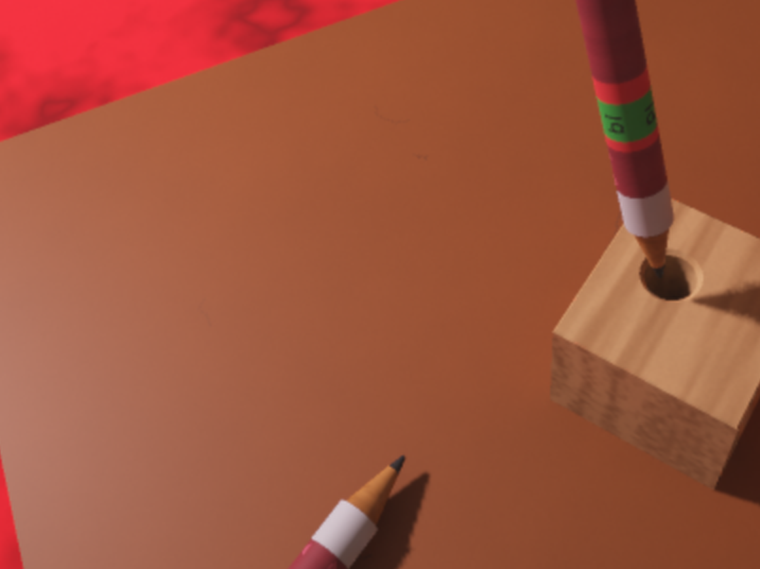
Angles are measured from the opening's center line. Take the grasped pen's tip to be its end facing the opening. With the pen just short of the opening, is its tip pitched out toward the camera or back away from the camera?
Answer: Out toward the camera
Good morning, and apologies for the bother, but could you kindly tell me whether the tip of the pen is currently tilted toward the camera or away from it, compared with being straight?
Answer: Toward
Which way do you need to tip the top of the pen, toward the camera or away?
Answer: toward
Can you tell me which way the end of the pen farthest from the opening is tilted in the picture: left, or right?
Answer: Left
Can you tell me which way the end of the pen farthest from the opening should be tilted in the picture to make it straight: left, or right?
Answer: Right
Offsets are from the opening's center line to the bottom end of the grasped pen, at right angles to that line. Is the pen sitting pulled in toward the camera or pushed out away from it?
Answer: Pulled in toward the camera, 4.6 mm.
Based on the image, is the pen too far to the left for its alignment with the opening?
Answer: Yes
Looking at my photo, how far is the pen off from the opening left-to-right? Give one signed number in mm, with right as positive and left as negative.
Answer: -2.0 mm
